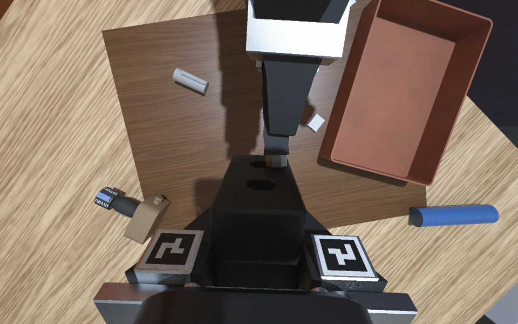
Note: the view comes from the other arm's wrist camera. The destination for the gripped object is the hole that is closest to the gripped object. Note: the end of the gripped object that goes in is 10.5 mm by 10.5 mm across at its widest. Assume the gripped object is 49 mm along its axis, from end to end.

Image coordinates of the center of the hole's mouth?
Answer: (261, 164)

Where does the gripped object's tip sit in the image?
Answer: (276, 165)

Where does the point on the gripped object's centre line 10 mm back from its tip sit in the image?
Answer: (276, 145)

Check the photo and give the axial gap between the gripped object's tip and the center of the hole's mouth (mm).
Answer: 1.4 mm

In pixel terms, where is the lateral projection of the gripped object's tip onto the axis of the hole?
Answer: (261, 161)

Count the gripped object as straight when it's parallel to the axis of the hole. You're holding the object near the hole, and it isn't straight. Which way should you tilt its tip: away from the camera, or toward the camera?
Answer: away

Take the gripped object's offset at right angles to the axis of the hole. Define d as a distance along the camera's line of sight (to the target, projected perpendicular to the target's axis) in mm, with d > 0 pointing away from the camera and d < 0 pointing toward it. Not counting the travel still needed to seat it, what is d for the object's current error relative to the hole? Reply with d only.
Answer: -5.2

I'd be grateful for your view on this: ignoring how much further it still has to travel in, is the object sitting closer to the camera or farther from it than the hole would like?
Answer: closer

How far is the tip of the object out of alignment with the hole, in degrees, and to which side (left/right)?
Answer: 4 degrees, right
